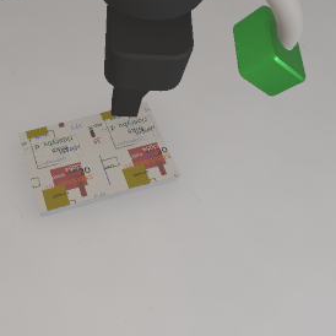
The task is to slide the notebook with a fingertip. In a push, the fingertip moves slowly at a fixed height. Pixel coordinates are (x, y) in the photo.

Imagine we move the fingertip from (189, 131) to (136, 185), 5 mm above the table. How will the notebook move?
It slides, and turns clockwise by about 30° (seen from above).
